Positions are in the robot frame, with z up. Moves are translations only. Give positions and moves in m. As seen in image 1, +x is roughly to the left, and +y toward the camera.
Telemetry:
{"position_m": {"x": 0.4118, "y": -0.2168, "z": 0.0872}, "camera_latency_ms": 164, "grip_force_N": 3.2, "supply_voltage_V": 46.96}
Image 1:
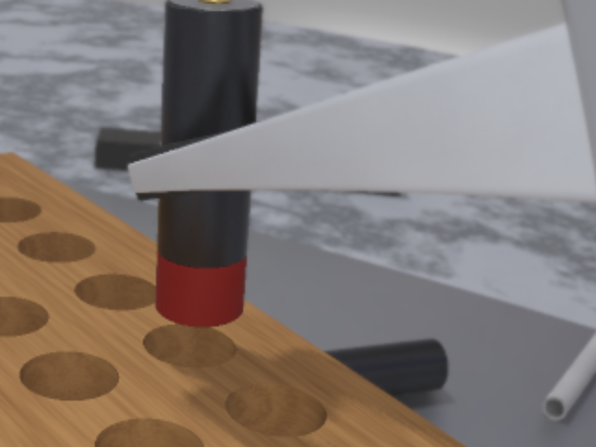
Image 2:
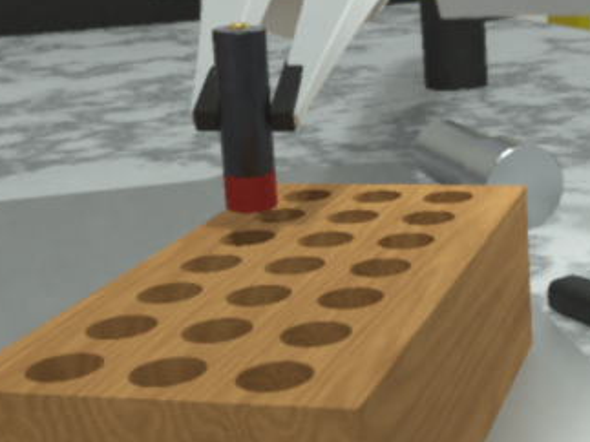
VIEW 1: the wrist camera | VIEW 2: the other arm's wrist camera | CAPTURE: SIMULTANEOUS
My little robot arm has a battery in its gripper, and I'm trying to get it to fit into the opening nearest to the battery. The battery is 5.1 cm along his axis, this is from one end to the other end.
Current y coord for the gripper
-0.2168

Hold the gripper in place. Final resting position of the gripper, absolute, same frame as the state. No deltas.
{"x": 0.4118, "y": -0.2168, "z": 0.0872}

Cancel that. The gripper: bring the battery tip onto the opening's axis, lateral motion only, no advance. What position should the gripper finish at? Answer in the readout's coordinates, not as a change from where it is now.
{"x": 0.4127, "y": -0.2197, "z": 0.0872}

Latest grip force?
3.2 N
